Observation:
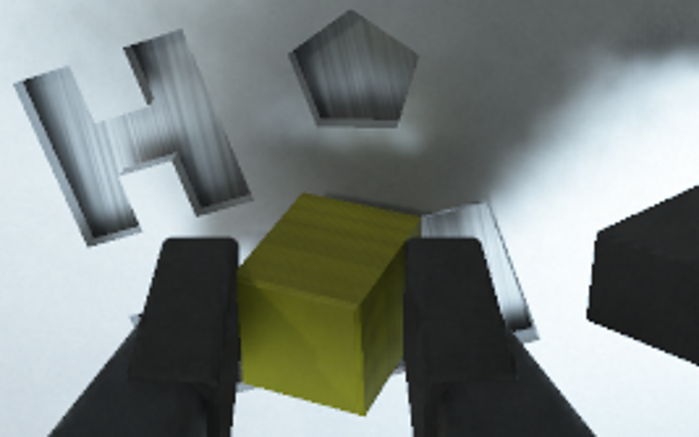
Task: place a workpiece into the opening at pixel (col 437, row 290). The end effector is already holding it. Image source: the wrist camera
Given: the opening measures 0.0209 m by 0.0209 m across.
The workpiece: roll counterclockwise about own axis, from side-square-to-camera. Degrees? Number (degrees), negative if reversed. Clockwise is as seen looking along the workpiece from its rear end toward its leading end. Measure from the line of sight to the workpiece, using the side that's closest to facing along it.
31

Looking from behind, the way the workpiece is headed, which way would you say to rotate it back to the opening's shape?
Counterclockwise.

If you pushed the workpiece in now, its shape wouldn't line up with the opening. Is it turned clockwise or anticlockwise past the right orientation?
It's turned clockwise past it.

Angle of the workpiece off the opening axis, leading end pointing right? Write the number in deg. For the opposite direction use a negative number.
13

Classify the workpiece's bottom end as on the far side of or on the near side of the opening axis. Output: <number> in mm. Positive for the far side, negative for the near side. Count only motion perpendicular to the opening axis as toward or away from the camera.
-7

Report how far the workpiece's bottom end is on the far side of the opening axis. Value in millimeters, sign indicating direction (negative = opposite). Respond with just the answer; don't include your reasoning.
-7

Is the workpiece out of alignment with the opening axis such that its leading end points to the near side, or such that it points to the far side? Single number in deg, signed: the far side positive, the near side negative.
-11

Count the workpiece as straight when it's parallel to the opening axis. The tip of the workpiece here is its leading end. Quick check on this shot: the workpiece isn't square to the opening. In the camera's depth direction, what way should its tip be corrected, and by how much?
Away from the camera, 11°

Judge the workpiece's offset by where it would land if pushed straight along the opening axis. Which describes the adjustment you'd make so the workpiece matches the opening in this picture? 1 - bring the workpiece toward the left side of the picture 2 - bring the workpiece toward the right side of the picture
2

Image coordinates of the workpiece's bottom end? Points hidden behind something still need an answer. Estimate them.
[365, 255]

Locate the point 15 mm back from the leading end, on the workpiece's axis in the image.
[315, 322]

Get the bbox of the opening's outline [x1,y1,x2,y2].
[340, 203, 535, 371]

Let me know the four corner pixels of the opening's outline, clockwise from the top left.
[340, 242], [485, 203], [535, 337], [392, 371]

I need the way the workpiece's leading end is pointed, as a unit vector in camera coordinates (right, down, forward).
[0.42, -0.43, 0.80]

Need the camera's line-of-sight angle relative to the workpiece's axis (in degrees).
42

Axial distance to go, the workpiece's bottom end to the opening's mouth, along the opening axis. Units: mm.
9 mm

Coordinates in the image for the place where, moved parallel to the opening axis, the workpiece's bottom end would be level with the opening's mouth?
[375, 224]

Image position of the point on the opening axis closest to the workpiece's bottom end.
[430, 323]

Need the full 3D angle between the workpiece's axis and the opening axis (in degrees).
17
